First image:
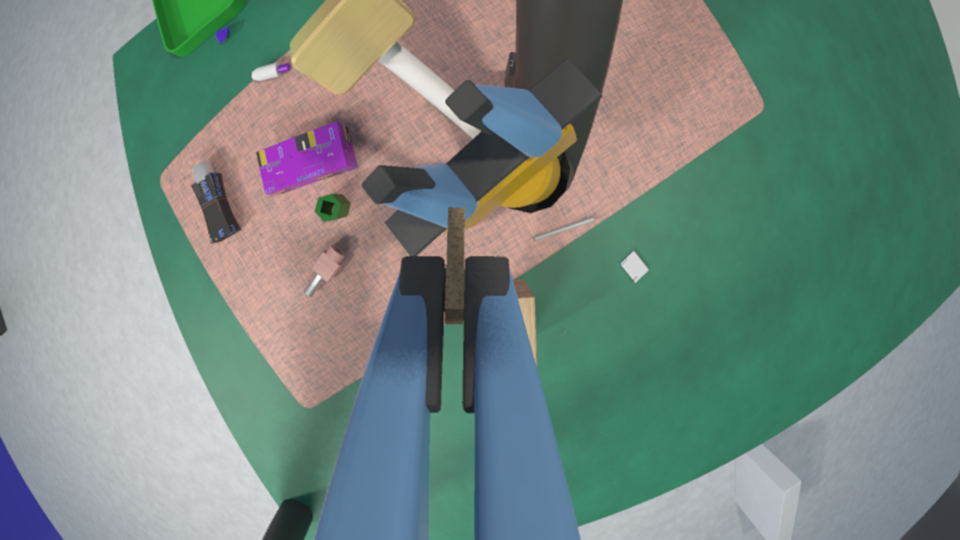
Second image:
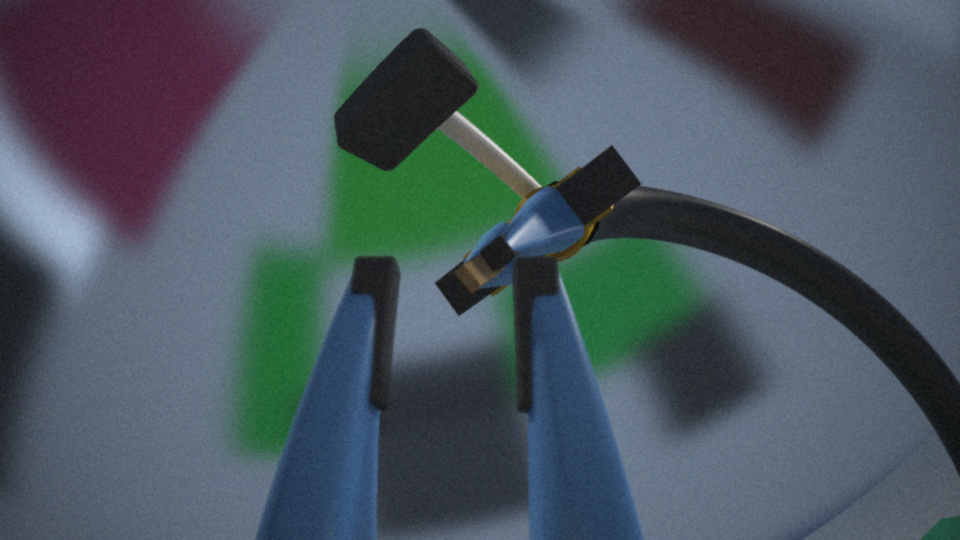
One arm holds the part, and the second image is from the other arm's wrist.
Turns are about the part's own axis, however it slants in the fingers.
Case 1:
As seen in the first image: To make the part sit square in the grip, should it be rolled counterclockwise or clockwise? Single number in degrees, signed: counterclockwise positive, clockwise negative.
+4.5
